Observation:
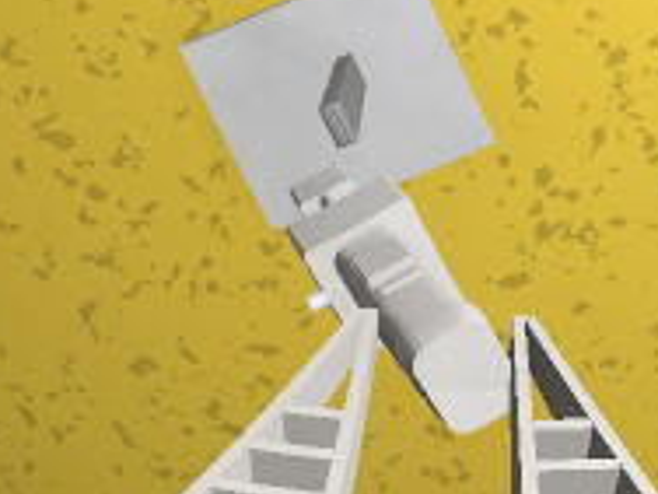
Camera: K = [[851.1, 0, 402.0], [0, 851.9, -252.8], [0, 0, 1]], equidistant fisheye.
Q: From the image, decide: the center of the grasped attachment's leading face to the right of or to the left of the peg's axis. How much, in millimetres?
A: Right, 2.5 mm
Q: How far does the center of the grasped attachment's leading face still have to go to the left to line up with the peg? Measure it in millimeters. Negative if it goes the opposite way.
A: 2.5
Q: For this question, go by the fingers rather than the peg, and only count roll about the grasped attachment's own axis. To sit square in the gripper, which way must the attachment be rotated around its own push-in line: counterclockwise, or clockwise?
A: It must be rotated clockwise, by 28 degrees.
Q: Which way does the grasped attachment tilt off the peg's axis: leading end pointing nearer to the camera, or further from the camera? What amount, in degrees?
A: Further, 7°
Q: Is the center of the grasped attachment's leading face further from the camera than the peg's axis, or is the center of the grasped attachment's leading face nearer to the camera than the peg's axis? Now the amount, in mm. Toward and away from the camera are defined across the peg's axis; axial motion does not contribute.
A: Further, 6.1 mm
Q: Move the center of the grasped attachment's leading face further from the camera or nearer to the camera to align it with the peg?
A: Nearer
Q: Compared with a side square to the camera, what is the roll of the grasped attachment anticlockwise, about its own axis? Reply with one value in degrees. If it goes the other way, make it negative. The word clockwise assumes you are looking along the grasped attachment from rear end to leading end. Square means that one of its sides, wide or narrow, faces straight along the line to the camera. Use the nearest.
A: -7
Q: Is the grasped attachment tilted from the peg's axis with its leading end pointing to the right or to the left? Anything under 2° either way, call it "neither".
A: Left
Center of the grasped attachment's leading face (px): (330, 209)
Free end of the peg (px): (337, 126)
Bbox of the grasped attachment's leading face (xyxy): [287, 162, 372, 254]
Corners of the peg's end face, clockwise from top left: (320, 111), (336, 105), (354, 141), (339, 147)
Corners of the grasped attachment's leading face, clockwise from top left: (287, 188), (337, 162), (372, 228), (324, 254)
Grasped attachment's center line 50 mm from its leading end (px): (427, 329)
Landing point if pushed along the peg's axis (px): (342, 153)
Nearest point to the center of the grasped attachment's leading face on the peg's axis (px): (324, 179)
